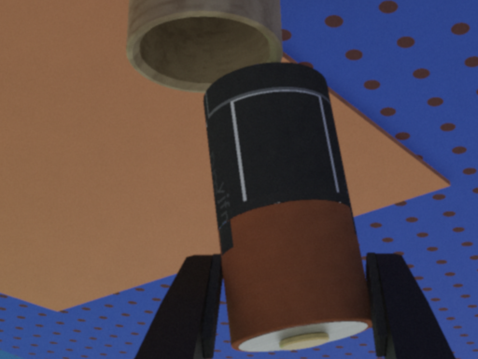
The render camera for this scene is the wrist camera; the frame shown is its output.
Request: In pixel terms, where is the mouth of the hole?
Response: [205, 57]

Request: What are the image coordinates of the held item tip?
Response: [265, 93]

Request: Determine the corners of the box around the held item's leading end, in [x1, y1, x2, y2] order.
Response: [203, 60, 326, 121]

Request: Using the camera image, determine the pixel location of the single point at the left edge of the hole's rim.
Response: [139, 57]

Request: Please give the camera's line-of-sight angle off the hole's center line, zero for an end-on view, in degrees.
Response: 59

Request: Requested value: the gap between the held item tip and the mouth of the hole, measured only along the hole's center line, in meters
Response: 0.0054

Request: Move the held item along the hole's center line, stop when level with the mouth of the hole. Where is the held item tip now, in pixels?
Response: [264, 70]

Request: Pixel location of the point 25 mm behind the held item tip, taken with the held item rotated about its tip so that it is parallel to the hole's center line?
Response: [270, 207]

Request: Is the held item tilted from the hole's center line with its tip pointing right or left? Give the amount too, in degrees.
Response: 6° left

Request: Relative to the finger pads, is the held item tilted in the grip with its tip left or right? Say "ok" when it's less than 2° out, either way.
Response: Left

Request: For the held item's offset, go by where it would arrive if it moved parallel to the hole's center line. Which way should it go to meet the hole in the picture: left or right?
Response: Left

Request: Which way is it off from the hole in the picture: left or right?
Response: Right

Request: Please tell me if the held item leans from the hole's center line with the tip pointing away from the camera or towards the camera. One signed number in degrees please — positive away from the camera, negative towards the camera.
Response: 0

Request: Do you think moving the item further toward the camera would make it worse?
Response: No

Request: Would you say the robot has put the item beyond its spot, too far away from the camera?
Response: Yes
